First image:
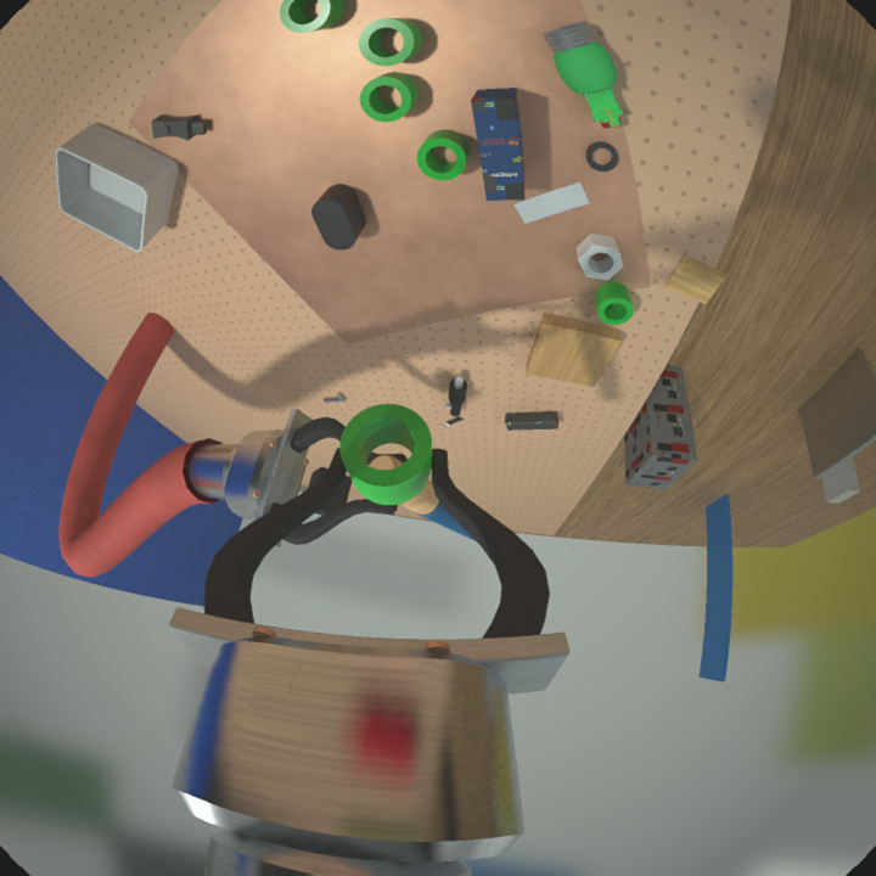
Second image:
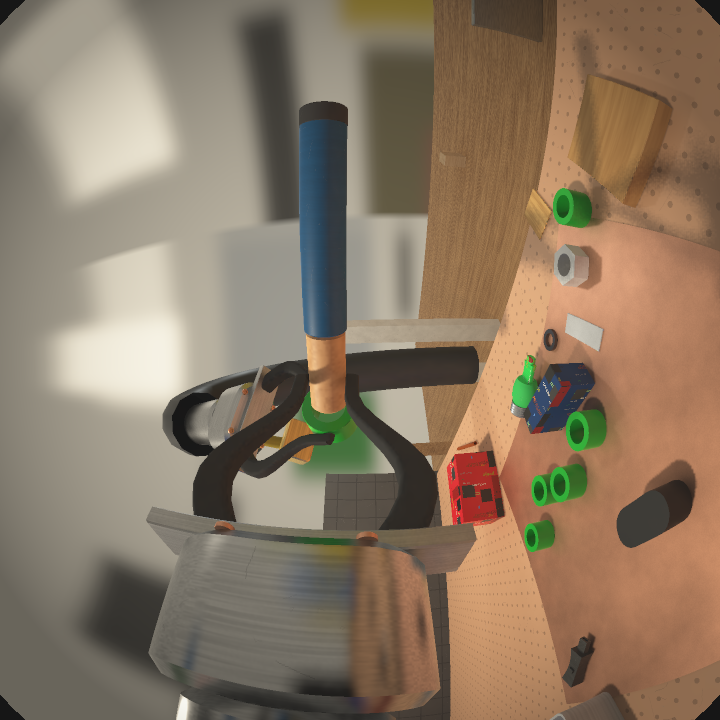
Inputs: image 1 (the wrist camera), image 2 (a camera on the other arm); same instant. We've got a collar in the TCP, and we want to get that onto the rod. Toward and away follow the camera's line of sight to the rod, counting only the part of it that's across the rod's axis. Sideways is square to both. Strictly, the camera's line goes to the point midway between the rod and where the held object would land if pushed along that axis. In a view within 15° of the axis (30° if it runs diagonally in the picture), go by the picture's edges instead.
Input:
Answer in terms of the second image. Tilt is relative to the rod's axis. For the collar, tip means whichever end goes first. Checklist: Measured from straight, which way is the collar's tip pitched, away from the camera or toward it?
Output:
The tip is pitched 30.0° toward the camera.
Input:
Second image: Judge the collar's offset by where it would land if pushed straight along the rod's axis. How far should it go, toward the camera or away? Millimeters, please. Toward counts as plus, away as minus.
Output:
+16.7 mm
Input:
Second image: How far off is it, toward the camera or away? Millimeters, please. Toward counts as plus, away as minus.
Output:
-16.7 mm
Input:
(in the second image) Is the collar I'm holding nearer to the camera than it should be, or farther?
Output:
It's farther than it should be.
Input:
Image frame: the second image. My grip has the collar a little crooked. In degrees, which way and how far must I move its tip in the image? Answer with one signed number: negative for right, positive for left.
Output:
-8.5°
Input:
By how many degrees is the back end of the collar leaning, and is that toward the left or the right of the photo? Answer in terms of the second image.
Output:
8.5°, toward the right.
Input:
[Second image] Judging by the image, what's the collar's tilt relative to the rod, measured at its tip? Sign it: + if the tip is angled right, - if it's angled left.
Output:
-8.5°
